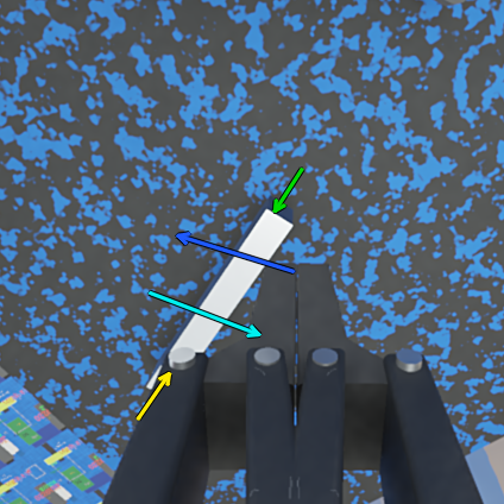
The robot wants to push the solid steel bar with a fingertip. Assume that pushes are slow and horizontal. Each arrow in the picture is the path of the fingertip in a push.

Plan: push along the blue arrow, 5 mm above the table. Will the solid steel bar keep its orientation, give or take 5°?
No.
